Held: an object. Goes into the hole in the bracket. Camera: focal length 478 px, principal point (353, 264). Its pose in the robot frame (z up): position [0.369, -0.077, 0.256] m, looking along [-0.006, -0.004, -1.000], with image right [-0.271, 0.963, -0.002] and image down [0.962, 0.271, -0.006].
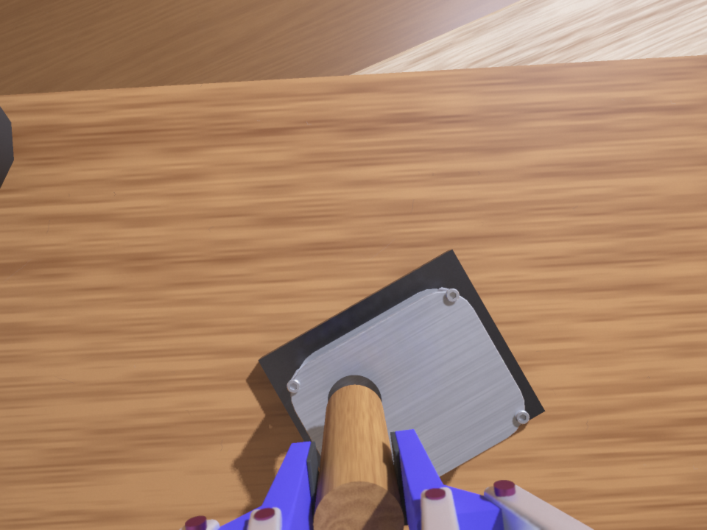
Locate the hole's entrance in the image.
(354, 402)

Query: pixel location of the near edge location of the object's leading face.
(354, 384)

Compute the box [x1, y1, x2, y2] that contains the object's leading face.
[326, 385, 383, 440]

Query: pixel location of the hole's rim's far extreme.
(354, 429)

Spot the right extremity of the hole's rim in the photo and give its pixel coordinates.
(381, 402)

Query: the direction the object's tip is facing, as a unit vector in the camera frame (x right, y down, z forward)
[-0.01, -0.10, 0.99]

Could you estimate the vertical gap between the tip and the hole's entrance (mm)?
16

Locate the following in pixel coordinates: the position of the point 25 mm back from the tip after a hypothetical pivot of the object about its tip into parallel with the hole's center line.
(354, 433)

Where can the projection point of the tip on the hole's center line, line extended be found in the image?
(354, 412)

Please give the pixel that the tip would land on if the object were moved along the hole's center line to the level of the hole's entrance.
(354, 402)

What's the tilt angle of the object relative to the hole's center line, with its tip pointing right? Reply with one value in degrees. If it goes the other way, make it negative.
-1

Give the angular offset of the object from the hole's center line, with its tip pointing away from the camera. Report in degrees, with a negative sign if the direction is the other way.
-6

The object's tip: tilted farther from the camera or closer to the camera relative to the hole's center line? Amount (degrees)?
6° closer

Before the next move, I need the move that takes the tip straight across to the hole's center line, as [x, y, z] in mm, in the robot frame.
[0.1, 0.0, 0.0]

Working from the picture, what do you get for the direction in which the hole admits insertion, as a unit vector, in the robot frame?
[0.00, 0.00, -1.00]

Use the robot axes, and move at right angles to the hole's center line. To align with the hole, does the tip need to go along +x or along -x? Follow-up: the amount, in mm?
0 mm
